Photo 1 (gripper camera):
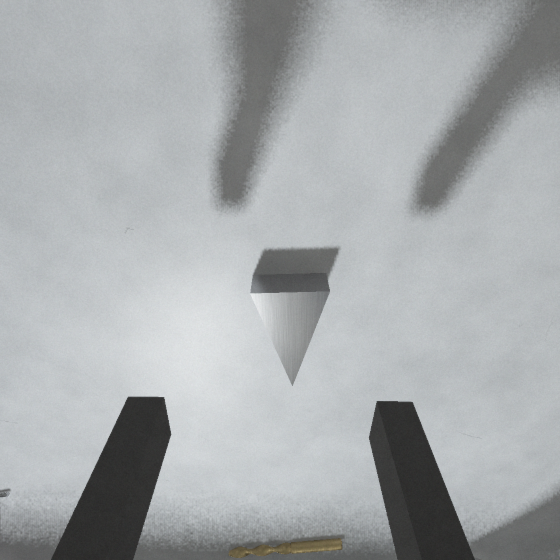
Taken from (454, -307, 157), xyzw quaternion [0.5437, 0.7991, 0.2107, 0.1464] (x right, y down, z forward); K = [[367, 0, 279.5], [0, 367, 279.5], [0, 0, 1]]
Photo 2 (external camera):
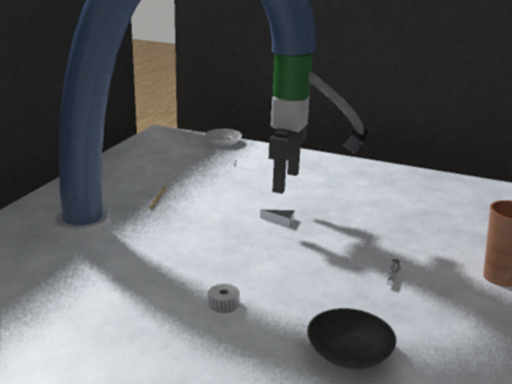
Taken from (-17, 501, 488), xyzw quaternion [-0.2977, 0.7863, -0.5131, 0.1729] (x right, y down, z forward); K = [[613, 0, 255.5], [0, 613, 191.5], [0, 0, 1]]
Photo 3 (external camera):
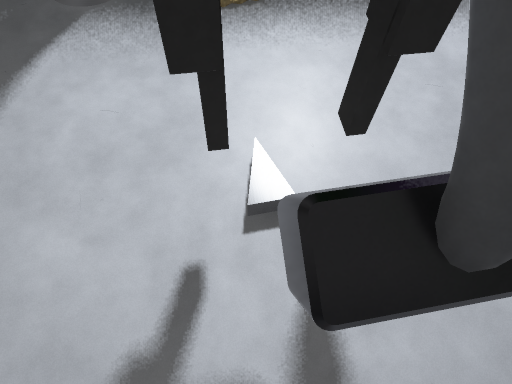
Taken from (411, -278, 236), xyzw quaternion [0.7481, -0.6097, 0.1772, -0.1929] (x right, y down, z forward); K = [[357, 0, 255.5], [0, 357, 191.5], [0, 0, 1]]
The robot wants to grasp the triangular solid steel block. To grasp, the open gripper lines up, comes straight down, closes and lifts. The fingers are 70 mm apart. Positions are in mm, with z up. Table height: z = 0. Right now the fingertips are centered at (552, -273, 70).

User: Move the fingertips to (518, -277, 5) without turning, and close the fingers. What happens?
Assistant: The fingers miss it, and close on air.

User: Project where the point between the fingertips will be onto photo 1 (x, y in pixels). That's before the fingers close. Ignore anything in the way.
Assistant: (291, 247)
